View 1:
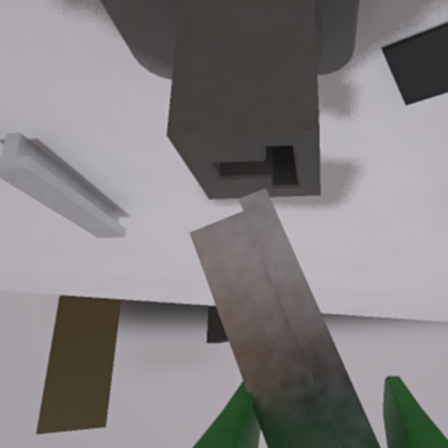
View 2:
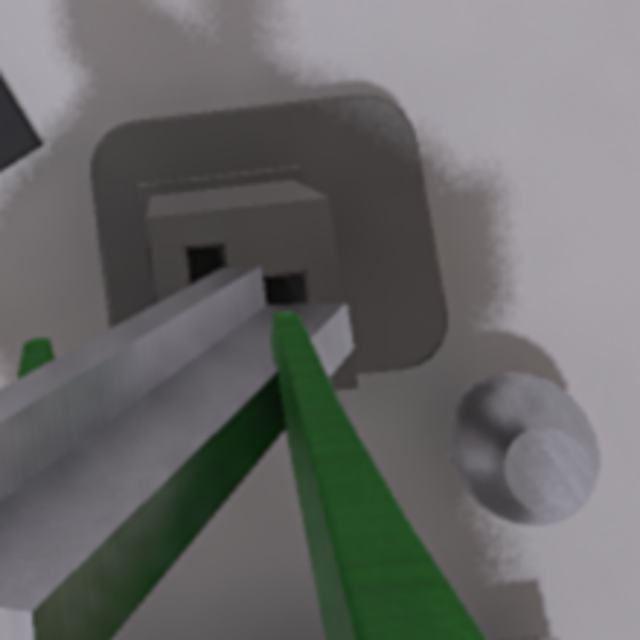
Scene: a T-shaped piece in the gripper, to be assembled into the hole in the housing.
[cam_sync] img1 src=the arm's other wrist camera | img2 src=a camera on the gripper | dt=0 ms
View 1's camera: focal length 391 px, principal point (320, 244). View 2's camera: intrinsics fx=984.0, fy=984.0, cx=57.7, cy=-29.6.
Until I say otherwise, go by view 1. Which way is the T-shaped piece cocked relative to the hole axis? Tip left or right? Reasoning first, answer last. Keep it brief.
Tip at (233, 221)
30 mm back along its center line: (295, 375)
If it were straight, that would be at (227, 391)
The difference has a component of 67.2 px right
At about 6.11 px/mm, that's 67.2 / 6.11 = 11.0 mm
Its back end leans asin(11.0 / 30) = 22° that way, so its tip points left
Answer: left

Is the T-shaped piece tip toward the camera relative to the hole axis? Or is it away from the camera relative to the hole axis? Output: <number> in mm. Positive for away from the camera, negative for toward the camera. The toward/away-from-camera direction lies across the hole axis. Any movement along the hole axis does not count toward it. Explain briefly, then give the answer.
Tip at (233, 221), hole at (255, 170)
Gap along the axis ≈ 11.5 mm
Pushed straight in, it lands at (235, 167)
Its miss has a component of 1.8 px toward the camera
Scale that way ≈ 2.46 px/mm
Offset = 1.8 / 2.46 = 0.7 mm
Answer: -0.7

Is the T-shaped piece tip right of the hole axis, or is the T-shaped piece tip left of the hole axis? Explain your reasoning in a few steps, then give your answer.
Tip at (233, 221), hole at (255, 170)
Gap along the axis ≈ 11.5 mm
Pushed straight in, it lands at (235, 167)
Its miss has a component of 20.9 px left
Scale that way ≈ 5.13 px/mm
Offset = 20.9 / 5.13 = 4.1 mm
Answer: left
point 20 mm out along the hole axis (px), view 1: (254, 266)
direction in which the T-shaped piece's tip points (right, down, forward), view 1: [-0.41, -0.87, 0.28]
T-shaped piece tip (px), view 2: (289, 326)
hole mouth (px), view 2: (250, 301)
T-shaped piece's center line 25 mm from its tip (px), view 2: (228, 379)
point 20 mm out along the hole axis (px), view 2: (264, 331)
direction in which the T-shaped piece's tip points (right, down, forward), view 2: [0.47, 0.09, 0.88]
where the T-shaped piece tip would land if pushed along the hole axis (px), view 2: (279, 309)
